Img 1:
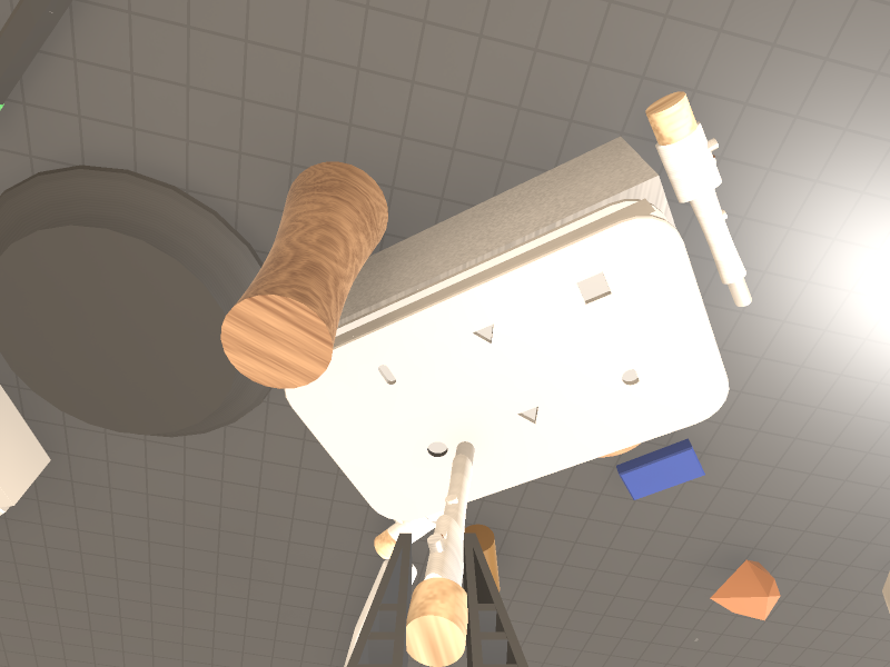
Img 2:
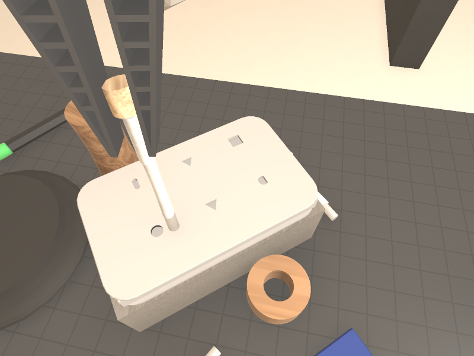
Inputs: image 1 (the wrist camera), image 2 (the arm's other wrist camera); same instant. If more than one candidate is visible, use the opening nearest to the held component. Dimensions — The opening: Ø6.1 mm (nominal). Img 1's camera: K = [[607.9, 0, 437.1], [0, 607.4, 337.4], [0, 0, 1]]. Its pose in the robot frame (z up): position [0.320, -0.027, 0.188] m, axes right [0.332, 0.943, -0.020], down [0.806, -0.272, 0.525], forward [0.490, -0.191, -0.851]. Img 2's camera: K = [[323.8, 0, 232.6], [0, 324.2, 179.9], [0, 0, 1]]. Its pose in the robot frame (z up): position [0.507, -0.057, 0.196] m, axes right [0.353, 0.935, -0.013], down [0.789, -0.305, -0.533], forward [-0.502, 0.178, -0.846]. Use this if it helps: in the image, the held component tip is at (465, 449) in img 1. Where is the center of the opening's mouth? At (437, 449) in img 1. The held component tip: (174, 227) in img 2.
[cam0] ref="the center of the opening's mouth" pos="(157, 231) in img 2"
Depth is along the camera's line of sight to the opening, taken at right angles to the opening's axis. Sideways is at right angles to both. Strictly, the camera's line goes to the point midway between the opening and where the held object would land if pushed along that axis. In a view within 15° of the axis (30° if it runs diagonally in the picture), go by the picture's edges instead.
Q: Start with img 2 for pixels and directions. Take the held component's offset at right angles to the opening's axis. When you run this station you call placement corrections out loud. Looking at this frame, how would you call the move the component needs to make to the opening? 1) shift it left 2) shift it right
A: 1
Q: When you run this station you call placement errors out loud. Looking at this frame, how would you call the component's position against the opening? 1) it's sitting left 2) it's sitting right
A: 2
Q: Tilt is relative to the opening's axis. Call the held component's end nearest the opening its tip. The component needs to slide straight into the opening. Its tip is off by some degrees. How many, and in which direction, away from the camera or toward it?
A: 16 degrees, toward the camera.
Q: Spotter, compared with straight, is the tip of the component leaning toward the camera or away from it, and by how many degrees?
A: Toward the camera, 16°
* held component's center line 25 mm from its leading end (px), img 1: (458, 494)
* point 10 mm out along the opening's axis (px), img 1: (436, 473)
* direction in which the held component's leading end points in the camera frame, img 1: [0.12, -0.29, 0.95]
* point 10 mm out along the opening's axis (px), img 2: (152, 222)
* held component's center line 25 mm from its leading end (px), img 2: (159, 190)
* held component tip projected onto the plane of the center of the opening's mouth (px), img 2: (174, 228)
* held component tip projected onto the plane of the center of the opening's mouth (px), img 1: (465, 446)
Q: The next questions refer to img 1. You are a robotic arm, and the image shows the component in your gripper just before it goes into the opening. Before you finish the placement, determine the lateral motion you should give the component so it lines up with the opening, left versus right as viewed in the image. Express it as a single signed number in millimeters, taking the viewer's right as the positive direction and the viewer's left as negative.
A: -8.3 mm
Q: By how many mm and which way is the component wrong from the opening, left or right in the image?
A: 8.3 mm right
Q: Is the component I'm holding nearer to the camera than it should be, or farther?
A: It's nearer than it should be.
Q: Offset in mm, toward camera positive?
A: 1.2 mm
